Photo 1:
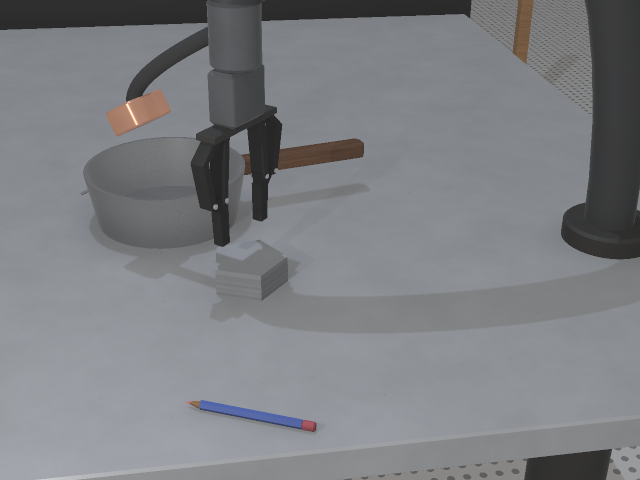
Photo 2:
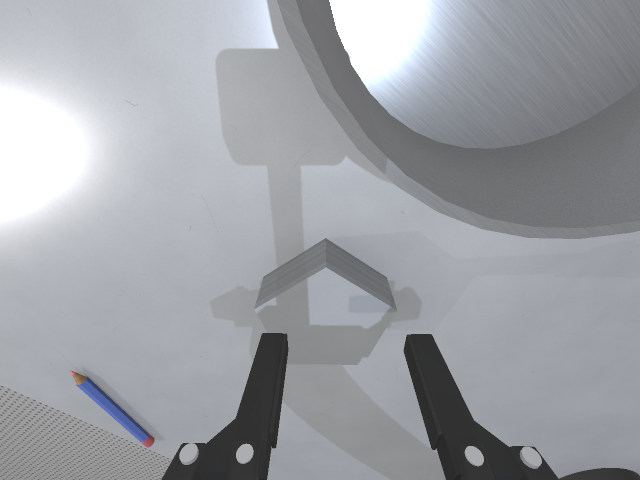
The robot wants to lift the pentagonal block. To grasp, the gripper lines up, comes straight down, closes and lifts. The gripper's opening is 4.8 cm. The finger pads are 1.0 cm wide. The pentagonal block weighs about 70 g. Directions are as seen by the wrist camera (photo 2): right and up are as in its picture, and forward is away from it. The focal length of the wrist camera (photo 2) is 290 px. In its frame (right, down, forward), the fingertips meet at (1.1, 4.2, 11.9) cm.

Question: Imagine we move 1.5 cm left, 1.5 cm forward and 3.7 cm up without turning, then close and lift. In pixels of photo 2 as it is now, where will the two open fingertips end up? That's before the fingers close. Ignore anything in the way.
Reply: (260, 250) and (363, 250)

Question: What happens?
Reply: A finger catches its edge, and pushes it aside.

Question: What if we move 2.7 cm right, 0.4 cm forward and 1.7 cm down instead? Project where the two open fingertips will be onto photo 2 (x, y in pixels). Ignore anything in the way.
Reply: (351, 377) and (464, 378)

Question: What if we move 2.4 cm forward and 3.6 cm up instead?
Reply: (293, 251) and (390, 252)

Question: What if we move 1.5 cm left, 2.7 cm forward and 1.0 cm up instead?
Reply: (264, 303) and (359, 304)

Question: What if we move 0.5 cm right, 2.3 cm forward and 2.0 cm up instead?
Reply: (304, 284) and (402, 284)

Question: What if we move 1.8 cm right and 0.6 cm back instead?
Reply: (332, 347) and (456, 348)

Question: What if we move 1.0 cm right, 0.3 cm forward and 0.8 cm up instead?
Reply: (311, 321) and (425, 321)

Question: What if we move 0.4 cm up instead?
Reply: (287, 332) and (404, 333)
